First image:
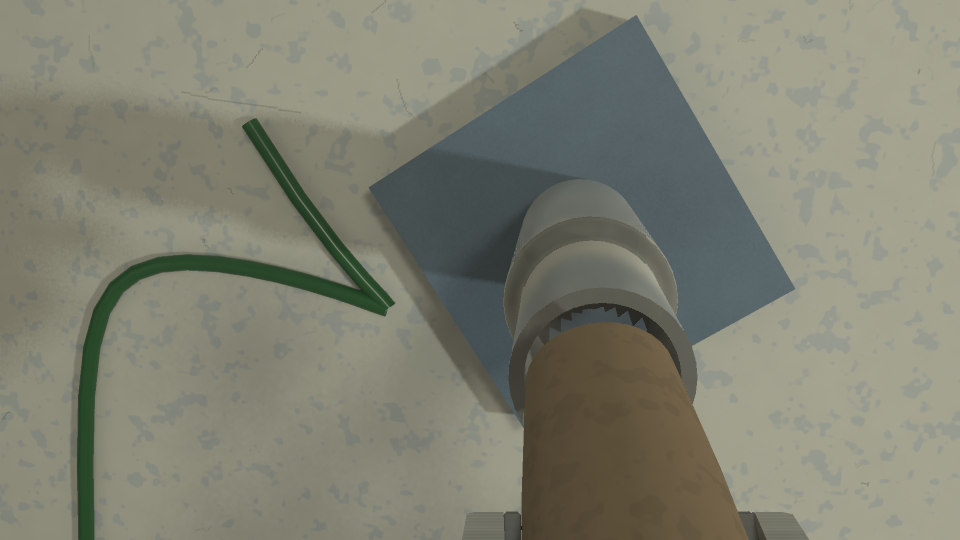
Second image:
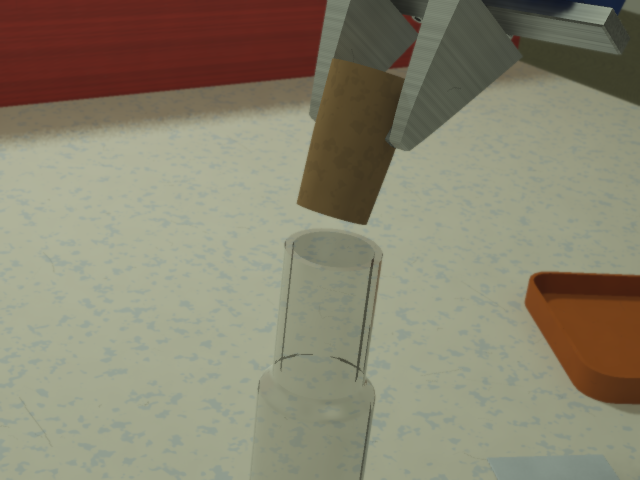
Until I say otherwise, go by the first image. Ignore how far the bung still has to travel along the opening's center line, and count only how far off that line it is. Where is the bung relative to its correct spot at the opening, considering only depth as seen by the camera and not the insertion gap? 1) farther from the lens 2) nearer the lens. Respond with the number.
2
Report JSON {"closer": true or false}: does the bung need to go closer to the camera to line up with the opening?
{"closer": false}
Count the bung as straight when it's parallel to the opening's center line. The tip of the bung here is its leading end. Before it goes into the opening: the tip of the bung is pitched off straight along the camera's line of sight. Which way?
Toward the lens
